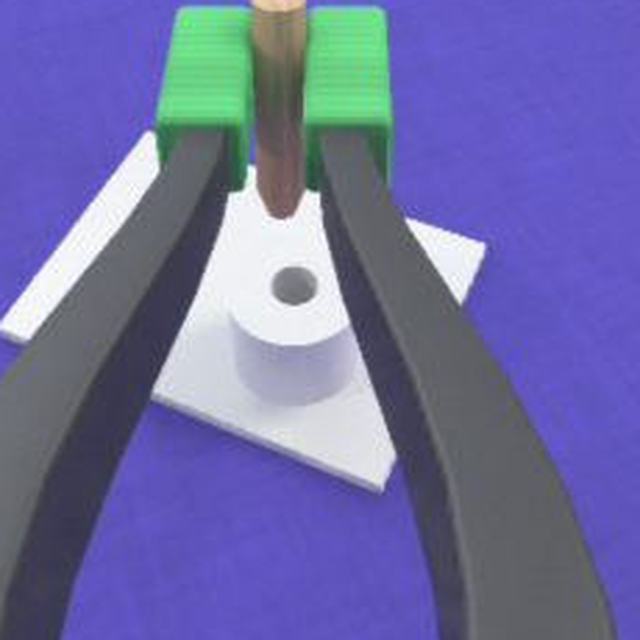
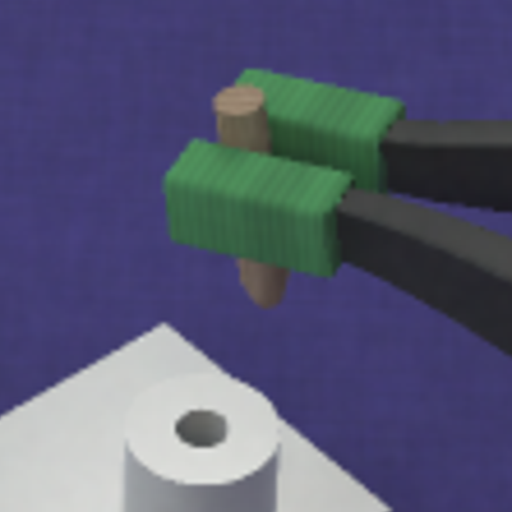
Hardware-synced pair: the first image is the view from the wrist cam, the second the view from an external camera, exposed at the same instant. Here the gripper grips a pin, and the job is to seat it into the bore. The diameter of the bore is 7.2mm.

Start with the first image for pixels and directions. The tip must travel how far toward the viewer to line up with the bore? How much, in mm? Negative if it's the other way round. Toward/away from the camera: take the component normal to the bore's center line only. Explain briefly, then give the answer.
The first image: tip at [281, 210], bore at [294, 285]
The second image: tip at [268, 299], bore at [202, 428]
Let g be the gap along the axis, d the offset away from the first image's camera, and s the offset to the right in the first image
s ≈ -1.3 mm
In the first image it looks 9.4 mm out along the axis: 0.6 g + 0.8 d = 9.4
In the second image it looks 7.8 mm across the axis (right is positive): -0.94 d + 0.35 s = 7.8
Solving: g = 27.4 mm, d = -8.8 mm
Answer: -8.8
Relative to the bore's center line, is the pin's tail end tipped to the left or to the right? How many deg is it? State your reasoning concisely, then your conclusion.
Tip at [281, 210]
30 mm back along its center line: [279, 7]
If it were straight, that would be at [273, 34]
The difference has a component of 6.6 px to the right
At about 8.83 px/mm, that's 6.6 / 8.83 = 0.7 mm
Its tail end leans asin(0.7 / 30) = 1° that way, so its tip points to the left
Answer: Right, 1°
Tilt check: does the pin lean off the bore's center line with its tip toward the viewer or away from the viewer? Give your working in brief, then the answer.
If it were straight, the pin would be seen about 40° from end-on
It's seen about 50° from end-on
Its tail end leans 50 - 40 = 10° away from the viewer, so its tip points toward the viewer
Answer: Toward
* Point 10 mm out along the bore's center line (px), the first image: [292, 242]
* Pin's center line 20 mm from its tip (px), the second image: [250, 173]
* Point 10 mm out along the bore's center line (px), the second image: [204, 373]
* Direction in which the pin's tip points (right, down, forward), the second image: [0.12, 0.87, 0.49]
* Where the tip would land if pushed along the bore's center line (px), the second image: [260, 453]
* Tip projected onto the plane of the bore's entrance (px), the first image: [287, 336]
